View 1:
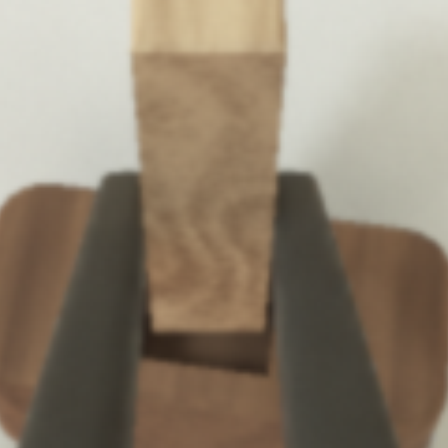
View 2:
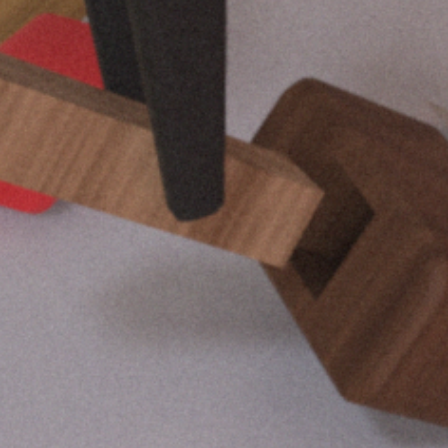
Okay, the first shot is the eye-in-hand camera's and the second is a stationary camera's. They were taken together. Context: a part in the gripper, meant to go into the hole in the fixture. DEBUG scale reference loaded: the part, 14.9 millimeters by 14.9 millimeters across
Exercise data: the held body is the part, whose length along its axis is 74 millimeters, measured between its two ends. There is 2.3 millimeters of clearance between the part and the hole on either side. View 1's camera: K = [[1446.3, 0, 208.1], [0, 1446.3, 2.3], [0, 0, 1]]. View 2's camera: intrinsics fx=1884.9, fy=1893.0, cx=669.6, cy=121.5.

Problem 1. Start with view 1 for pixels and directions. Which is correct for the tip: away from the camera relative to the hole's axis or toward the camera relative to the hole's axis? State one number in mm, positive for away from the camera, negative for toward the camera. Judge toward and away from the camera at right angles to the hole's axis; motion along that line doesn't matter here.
-0.4

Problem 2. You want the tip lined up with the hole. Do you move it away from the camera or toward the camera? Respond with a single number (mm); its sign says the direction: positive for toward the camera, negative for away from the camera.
-0.4

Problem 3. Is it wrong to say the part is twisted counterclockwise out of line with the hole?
No

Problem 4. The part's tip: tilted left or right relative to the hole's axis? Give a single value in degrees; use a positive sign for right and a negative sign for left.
0.0

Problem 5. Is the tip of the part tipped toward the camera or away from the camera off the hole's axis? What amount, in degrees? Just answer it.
0.0°
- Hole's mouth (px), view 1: (209, 302)
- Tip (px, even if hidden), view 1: (208, 282)
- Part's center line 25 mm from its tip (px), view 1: (208, 203)
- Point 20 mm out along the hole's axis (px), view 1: (209, 244)
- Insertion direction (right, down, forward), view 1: [0.00, 0.55, 0.83]
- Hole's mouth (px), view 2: (324, 226)
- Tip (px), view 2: (288, 212)
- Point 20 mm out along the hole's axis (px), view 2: (233, 196)
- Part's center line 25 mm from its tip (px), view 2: (168, 172)
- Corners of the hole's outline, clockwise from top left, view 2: (333, 153), (375, 213), (315, 302), (276, 239)
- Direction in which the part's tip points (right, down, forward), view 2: [0.65, 0.30, 0.70]
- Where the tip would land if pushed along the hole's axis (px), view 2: (325, 225)
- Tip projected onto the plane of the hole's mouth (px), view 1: (208, 304)
